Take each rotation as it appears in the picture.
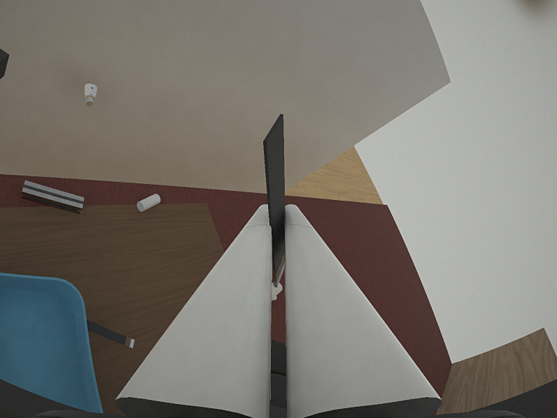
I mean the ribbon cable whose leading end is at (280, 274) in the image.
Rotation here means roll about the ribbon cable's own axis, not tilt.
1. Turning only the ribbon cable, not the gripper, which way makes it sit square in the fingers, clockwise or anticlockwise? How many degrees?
19° anticlockwise
